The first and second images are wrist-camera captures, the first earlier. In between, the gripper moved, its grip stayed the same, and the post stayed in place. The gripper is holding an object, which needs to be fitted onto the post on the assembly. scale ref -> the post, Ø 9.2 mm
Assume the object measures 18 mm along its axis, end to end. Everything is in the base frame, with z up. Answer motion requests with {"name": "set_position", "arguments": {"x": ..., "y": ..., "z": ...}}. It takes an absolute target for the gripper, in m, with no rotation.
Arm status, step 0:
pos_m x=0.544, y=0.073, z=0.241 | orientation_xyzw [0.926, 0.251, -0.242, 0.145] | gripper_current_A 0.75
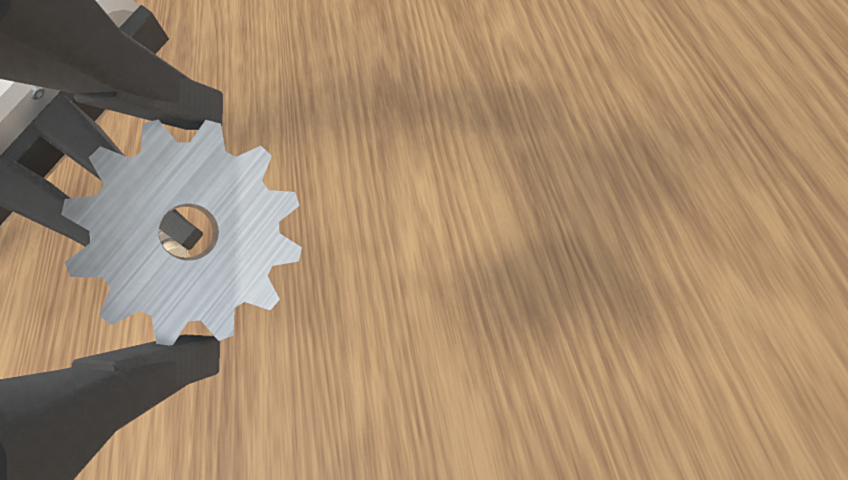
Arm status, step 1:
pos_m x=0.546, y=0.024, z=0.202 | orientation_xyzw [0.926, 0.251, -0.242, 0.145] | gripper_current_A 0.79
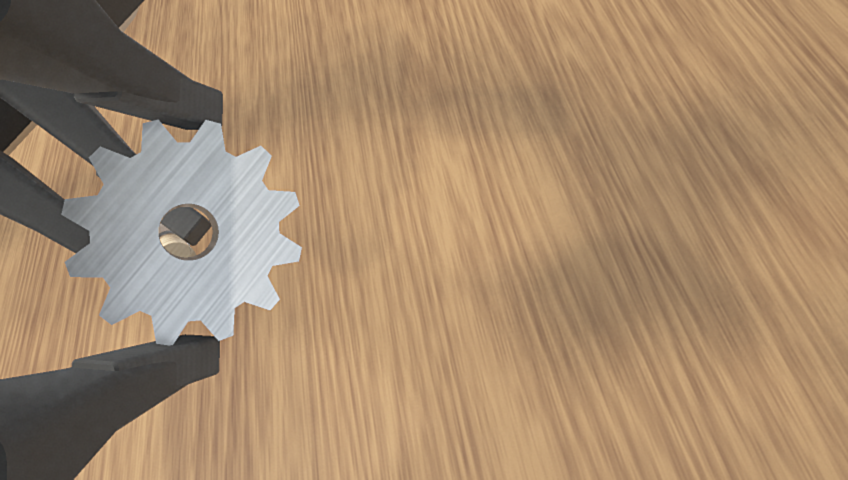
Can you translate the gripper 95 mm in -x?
{"name": "set_position", "arguments": {"x": 0.451, "y": 0.024, "z": 0.202}}
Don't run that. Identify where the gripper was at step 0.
x=0.544, y=0.073, z=0.241
